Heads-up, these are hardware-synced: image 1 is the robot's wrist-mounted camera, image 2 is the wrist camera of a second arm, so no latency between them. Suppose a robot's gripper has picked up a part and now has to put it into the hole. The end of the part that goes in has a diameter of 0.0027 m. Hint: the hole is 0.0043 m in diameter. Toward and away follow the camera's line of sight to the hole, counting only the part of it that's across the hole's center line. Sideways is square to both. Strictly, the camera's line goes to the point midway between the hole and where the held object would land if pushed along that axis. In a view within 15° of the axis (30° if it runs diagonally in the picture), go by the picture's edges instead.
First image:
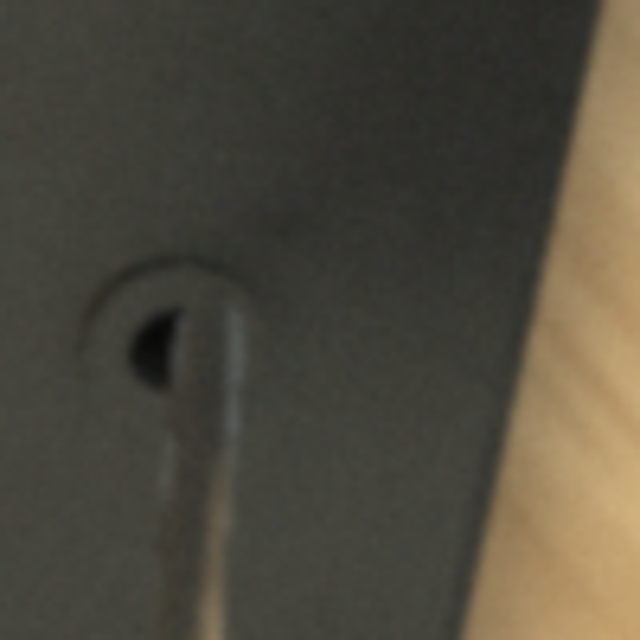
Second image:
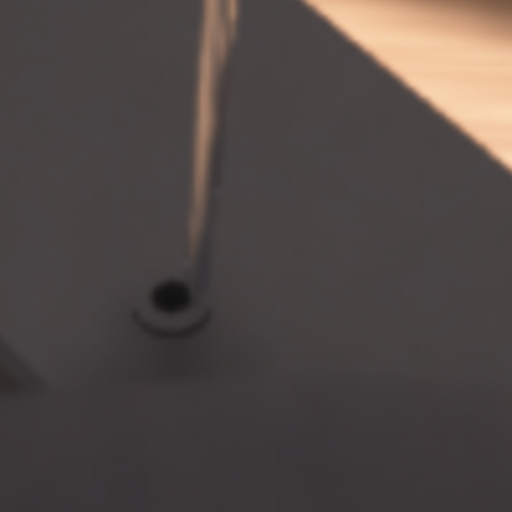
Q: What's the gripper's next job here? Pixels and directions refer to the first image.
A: Swing the part's rear end 14 deg right, pivoting on its tip. Move the part 2.9 mm left and 3.2 mm away from the camera. Then guide it straight in.
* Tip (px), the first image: (213, 288)
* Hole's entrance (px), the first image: (174, 350)
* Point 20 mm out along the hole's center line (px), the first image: (261, 511)
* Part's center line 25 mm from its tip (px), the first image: (192, 550)
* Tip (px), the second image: (195, 305)
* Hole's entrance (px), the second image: (172, 296)
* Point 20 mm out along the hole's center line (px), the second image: (167, 177)
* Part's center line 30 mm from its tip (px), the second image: (215, 63)
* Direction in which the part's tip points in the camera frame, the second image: [-0.10, 0.72, 0.69]
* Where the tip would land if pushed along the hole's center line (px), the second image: (196, 324)
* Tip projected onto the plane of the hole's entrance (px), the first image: (199, 264)
